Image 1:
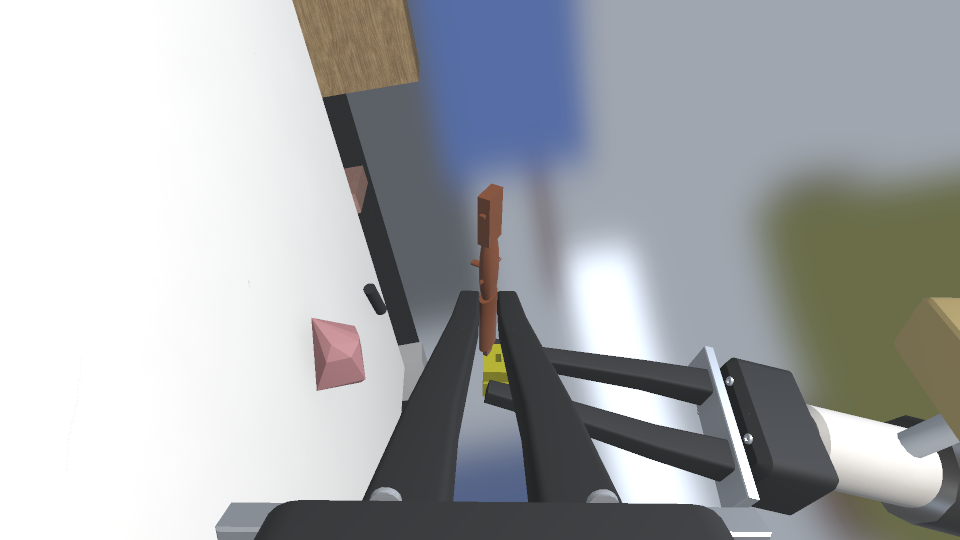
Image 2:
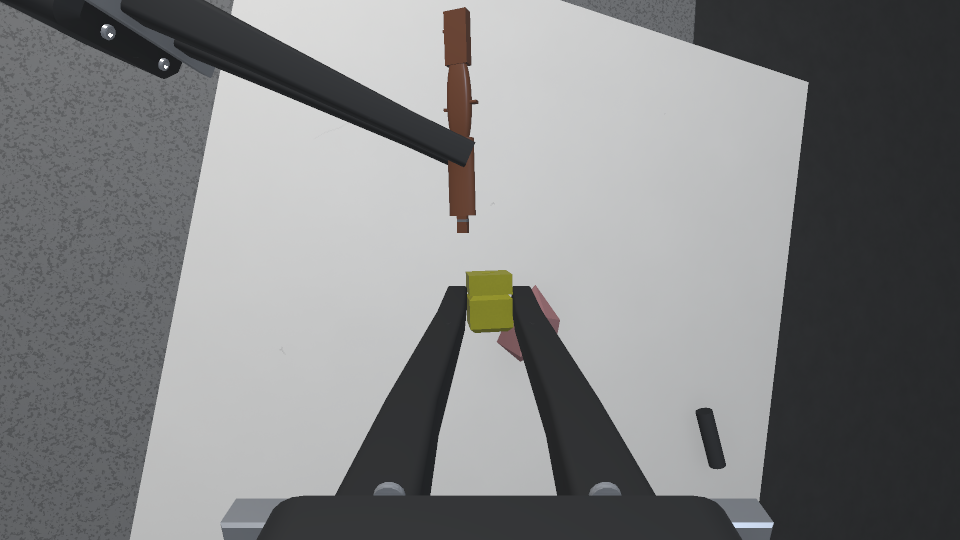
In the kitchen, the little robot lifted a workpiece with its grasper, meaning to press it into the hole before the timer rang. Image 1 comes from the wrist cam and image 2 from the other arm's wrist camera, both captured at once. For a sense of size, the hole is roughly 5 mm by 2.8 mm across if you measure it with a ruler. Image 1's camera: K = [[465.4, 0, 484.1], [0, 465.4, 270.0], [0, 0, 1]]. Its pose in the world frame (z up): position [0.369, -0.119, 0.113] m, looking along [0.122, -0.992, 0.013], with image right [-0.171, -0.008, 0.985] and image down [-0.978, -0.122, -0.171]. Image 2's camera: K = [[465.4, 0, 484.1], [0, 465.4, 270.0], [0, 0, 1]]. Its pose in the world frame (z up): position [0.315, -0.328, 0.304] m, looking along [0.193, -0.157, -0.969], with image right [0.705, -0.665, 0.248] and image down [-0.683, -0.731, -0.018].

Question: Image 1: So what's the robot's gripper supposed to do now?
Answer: Twist the workpiece 29° counterclockwise, as seen from its rear end. Move the workpiece 5.4 mm right and 9.8 mm to the far side. Then slide it straight in.
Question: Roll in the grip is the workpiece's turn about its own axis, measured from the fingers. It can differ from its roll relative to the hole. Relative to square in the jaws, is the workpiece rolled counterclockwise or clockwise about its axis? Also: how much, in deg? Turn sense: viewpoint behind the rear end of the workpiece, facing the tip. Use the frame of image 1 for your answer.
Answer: 29° clockwise
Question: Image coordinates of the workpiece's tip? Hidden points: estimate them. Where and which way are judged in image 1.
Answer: [487, 352]
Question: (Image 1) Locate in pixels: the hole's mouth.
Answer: [498, 357]
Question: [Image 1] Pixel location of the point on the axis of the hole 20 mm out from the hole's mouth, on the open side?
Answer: [499, 332]
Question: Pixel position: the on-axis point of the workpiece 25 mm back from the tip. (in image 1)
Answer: [488, 316]
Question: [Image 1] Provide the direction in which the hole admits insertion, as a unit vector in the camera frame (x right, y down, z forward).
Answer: [-0.01, 0.74, 0.67]
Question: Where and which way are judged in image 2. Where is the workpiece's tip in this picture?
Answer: [463, 233]
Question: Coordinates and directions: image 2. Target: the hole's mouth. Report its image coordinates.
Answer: [488, 272]
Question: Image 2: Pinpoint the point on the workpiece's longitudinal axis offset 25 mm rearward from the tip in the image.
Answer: [461, 173]
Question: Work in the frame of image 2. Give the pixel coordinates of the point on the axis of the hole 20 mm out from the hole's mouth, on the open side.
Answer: [487, 224]
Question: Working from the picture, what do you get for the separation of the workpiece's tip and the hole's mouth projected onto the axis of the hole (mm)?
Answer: 16.7
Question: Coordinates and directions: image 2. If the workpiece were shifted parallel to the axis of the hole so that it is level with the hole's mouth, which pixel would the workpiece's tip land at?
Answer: [464, 272]
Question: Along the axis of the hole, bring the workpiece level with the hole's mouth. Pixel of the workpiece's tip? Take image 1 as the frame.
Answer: [486, 373]
